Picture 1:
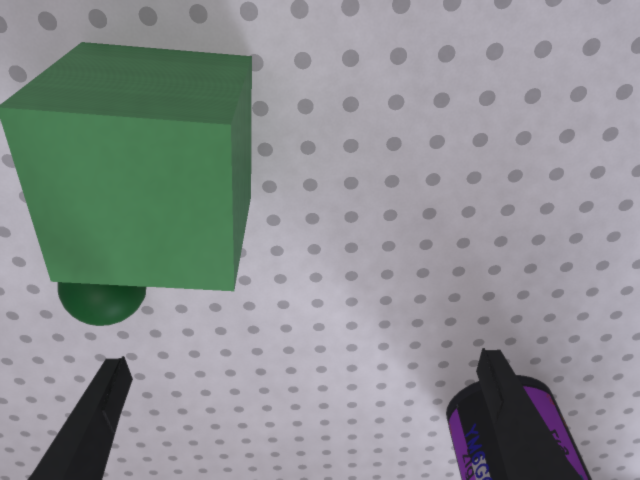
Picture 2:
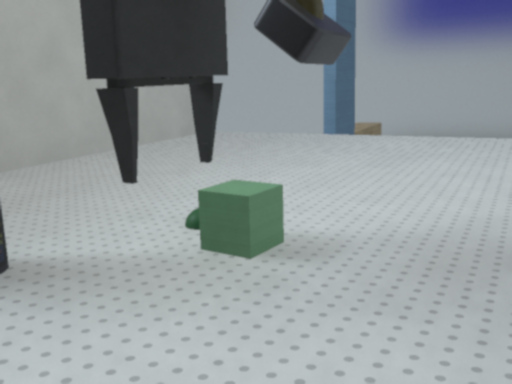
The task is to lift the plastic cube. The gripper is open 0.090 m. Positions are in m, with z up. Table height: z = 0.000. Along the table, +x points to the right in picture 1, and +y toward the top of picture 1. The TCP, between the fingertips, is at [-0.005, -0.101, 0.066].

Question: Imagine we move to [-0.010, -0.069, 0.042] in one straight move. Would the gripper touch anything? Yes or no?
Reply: Yes
